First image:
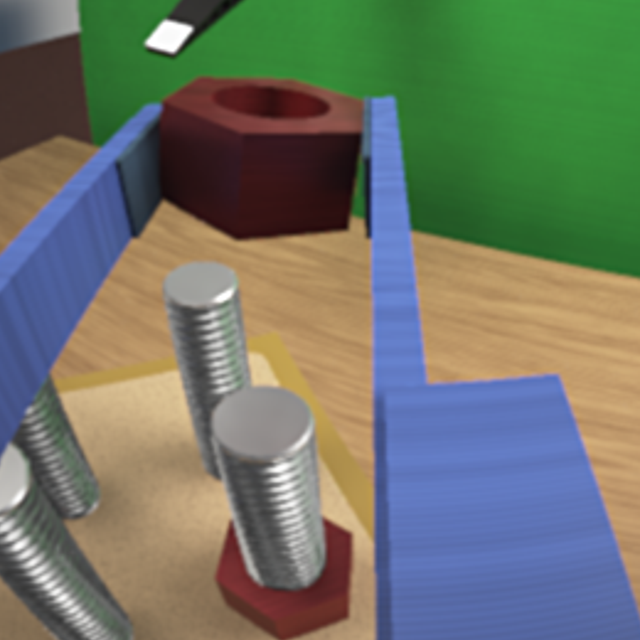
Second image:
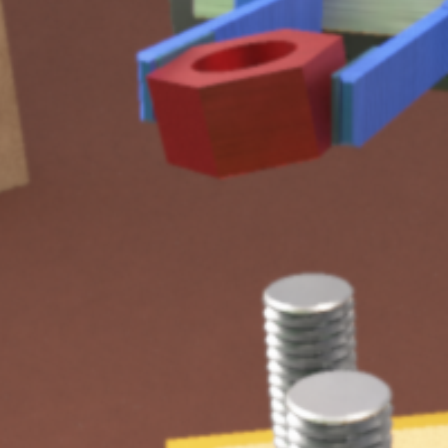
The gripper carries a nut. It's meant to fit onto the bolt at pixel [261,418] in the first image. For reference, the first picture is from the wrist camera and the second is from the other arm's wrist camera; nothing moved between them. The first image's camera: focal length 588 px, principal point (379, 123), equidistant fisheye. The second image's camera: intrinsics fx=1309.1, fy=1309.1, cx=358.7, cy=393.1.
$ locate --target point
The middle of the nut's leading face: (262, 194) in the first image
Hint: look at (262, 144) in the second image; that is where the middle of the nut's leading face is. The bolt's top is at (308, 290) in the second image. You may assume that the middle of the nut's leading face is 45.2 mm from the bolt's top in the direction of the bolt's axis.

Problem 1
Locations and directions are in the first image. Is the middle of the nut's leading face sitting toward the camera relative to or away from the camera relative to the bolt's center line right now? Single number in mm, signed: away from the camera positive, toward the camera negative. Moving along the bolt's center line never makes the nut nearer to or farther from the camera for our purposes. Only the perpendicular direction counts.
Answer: +21.2
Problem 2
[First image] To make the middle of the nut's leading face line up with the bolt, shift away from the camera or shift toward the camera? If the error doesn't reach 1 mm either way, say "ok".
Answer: toward
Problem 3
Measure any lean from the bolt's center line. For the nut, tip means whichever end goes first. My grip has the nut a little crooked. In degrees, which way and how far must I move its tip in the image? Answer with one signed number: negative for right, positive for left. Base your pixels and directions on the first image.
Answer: -8°
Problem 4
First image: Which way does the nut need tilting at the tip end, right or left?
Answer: Right
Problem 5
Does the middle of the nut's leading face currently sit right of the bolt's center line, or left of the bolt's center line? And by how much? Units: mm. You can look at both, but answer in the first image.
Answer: right, 5.3 mm
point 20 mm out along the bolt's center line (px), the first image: (251, 353)
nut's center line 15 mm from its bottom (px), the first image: (268, 126)
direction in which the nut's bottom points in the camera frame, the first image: [-0.15, 0.95, 0.28]
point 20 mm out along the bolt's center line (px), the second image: (304, 217)
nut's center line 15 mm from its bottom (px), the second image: (249, 80)
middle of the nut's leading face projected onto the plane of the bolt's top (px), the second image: (274, 324)
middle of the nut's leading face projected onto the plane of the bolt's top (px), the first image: (275, 355)
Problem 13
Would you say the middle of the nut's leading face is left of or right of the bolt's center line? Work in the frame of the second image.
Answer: left
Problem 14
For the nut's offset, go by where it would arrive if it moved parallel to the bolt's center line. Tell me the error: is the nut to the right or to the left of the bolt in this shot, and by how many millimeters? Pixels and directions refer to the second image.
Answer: To the left, 9.0 millimeters
